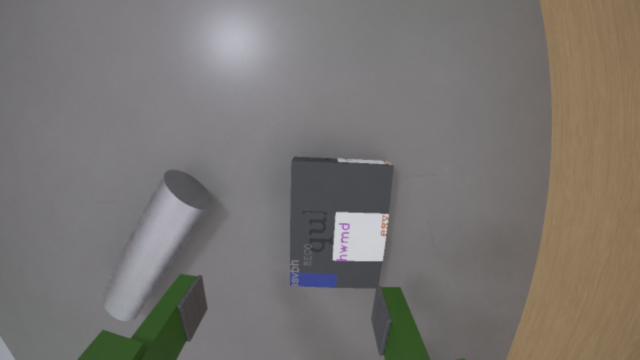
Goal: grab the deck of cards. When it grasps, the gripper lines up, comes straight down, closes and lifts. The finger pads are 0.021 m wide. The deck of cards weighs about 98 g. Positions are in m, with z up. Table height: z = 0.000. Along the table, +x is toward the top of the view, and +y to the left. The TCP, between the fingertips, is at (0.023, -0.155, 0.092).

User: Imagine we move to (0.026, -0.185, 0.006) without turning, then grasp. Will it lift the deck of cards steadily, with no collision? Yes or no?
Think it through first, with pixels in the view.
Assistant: Open fingertips: (283, 225) and (393, 229)
Their height above the table: 0.006 m
Way in: clear.
The fingers overlap it by 0.013 m from their tips.
Width at the pads: 0.067 m
Once gripped, the pads press on it head-on.
Weight: about 98 g
Center of mass: (338, 225), 0.004 m horizontally from the middle of where it's gripped
The pads can hold that.
Answer: Yes
